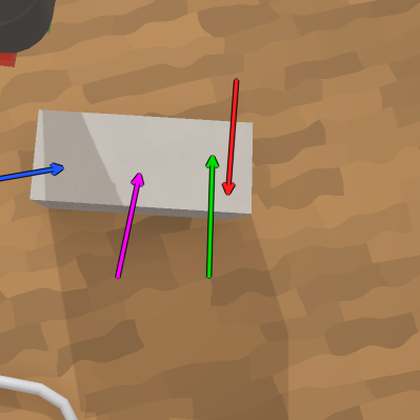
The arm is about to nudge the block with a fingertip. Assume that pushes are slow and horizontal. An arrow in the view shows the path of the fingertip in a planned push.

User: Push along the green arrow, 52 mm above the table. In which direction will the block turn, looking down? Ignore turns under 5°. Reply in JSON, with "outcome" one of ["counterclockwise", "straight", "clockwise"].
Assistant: {"outcome": "counterclockwise"}
